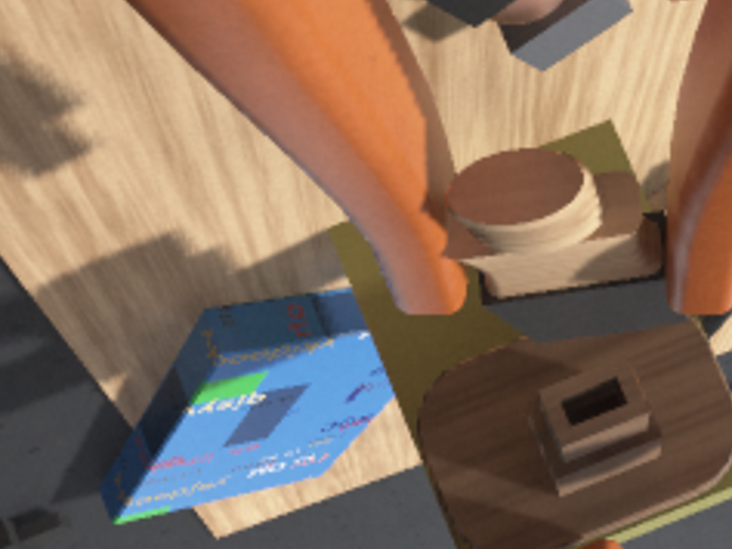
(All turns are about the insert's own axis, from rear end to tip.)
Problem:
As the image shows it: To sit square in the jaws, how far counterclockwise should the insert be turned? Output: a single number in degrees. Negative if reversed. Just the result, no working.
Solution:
-7
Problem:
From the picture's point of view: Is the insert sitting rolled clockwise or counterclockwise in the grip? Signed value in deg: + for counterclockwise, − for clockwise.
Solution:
7
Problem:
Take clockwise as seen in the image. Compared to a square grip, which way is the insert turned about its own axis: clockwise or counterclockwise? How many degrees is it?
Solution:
7° counterclockwise
